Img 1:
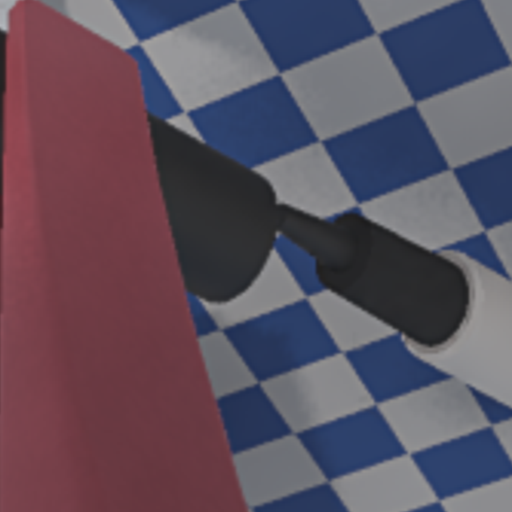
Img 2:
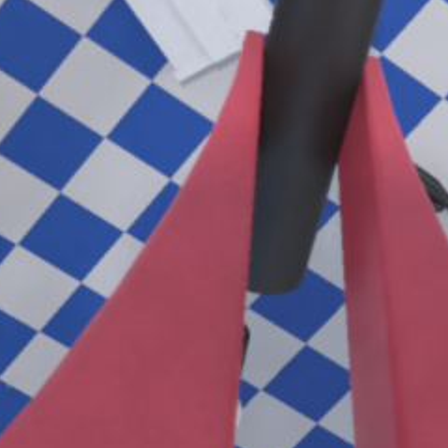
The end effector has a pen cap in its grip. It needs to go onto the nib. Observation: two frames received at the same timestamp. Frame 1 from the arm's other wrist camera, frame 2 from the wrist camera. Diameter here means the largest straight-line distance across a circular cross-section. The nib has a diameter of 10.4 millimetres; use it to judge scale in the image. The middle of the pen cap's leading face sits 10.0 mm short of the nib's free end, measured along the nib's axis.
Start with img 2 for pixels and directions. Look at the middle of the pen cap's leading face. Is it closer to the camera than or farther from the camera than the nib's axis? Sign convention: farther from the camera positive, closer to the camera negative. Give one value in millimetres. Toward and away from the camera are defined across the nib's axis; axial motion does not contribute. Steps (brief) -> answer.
Img 2: leading end at (258, 266), nib at (235, 280)
Img 1: leading end at (234, 237), nib at (278, 215)
Let g be the gap along the axis, d the offset away from img 2's camera, and s the offset to the right in img 2
s ≈ 2.9 mm
In img 2 it looks 2.9 mm out along the axis: 0.81 g + 0.58 d - 0.01 s = 2.9
In img 1 it looks 4.2 mm across the axis (down is positive): -0.69 d - 0.72 s = 4.2
Solving: g = 10.1 mm, d = -9.1 mm
Final answer: -9.1
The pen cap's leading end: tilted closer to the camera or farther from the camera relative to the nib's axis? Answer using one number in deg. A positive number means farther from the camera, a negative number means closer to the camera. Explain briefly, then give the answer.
If it were straight, the pen cap would be seen about 55° from end-on
It's seen about 55° from end-on
Its rear end leans 55 - 55 = 0°
Final answer: 0
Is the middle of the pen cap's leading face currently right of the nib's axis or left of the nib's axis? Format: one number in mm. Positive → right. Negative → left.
2.9
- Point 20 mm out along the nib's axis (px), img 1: (144, 141)
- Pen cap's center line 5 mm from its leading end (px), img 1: (199, 218)
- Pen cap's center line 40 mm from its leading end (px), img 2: (321, 30)
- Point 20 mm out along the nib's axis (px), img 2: (262, 175)
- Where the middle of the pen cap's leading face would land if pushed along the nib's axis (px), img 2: (244, 318)
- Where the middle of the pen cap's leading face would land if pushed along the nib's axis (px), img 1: (304, 274)
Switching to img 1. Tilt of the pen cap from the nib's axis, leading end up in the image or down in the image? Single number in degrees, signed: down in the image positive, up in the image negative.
0
